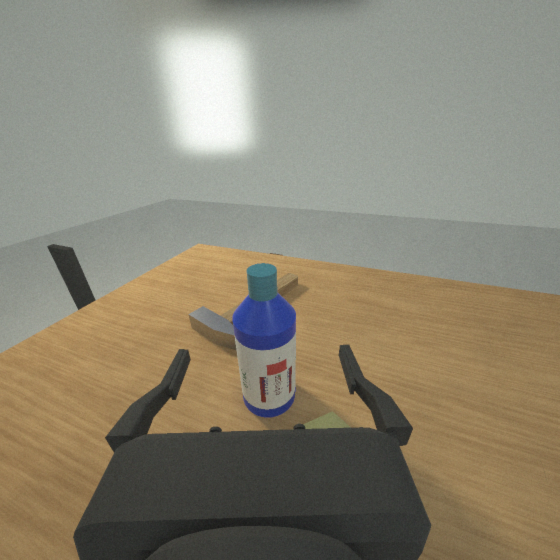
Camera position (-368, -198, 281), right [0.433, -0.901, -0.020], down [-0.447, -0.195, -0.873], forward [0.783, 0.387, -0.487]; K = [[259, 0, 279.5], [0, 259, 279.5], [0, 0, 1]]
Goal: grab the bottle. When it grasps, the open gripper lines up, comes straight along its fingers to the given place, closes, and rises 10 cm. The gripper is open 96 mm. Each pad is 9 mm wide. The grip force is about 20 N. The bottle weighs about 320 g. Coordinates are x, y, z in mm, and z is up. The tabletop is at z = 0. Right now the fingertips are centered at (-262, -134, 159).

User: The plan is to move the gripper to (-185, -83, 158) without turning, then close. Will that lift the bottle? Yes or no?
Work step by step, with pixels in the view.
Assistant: Open fingertips: (206, 284) and (307, 281)
Their height above the table: 158 mm
Way in: clear.
The fingers overlap it by 15 mm from their tips.
Width at the pads: 27 mm
Once gripped, the pads press on it head-on.
Weight: about 320 g
Center of mass: (266, 351)
The pads can hold that.
Answer: Yes

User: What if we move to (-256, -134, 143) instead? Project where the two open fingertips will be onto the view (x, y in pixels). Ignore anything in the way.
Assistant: (200, 365) and (339, 361)

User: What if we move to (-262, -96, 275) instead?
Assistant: (84, 154) and (283, 150)

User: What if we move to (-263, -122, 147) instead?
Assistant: (179, 363) and (320, 359)

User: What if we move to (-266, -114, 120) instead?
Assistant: (176, 389) and (306, 385)
